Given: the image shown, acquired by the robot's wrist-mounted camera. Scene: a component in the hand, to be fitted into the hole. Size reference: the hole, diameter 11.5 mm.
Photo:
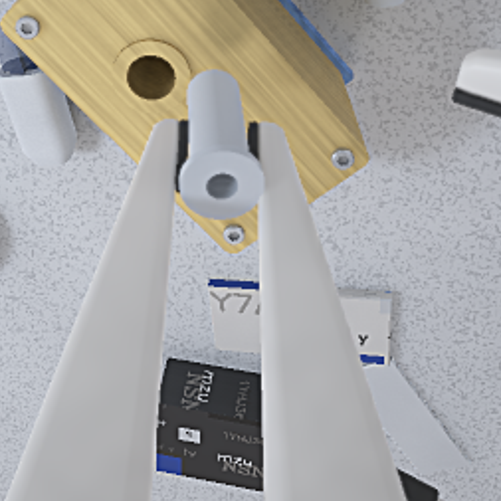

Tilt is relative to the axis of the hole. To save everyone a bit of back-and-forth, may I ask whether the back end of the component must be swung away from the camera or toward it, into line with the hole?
Toward

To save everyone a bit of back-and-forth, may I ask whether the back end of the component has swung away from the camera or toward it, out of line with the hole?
Away

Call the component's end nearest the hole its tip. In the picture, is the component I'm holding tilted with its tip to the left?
Yes

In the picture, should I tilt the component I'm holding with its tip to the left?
No

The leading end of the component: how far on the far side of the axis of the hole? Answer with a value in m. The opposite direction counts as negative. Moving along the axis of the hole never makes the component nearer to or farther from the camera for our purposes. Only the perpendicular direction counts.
-0.0052

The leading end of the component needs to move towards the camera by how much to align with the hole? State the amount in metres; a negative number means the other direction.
-0.0052
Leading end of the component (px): (213, 92)
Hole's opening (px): (151, 77)
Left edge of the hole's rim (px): (126, 74)
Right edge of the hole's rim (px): (175, 81)
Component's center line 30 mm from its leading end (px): (221, 180)
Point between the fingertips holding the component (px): (218, 126)
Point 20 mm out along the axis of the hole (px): (141, 117)
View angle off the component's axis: 32 degrees
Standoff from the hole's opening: 0.0140 m
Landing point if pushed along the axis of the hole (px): (214, 66)
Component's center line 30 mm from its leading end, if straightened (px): (209, 165)
